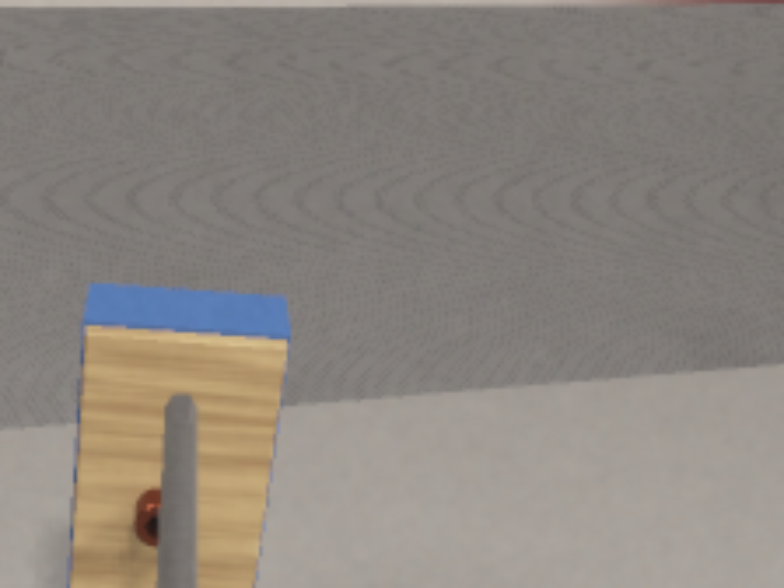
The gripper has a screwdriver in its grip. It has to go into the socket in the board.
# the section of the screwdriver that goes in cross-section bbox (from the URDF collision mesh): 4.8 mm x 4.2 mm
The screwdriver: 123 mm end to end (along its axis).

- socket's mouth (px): (158, 527)
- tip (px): (181, 405)
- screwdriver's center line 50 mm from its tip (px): (176, 577)
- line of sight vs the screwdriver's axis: 24°
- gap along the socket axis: 23.7 mm
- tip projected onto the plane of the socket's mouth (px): (182, 346)

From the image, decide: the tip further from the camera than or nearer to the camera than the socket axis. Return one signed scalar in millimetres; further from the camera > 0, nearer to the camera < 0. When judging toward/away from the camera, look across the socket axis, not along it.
-34.1

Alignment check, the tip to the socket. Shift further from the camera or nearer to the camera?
further

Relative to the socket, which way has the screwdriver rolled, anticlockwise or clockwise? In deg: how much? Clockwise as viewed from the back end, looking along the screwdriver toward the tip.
Unclear from this view: somewhere between 10° clockwise and 25° anticlockwise. I'd look again from closer, or from another side.
